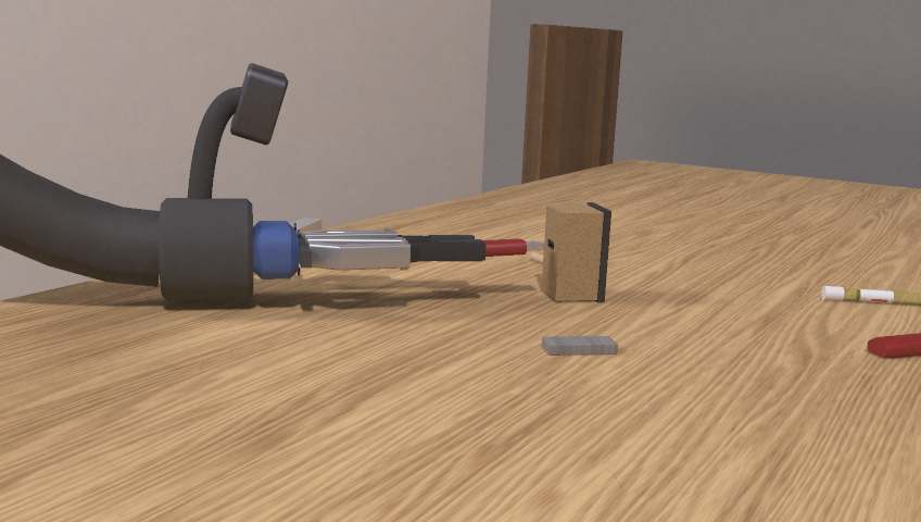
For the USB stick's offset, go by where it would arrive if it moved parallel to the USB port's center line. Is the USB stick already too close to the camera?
Yes

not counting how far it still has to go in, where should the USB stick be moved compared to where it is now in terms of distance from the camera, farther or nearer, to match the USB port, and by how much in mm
farther, 4.7 mm

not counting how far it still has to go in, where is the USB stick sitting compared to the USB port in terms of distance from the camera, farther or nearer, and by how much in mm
nearer, 4.7 mm

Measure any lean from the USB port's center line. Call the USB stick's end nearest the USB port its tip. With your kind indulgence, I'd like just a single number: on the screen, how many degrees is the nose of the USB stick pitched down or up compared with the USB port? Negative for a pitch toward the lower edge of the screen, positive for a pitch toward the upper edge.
+3°

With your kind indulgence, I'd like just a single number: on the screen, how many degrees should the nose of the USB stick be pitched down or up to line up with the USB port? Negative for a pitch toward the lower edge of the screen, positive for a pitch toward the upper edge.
-3°

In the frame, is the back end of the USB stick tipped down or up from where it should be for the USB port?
down
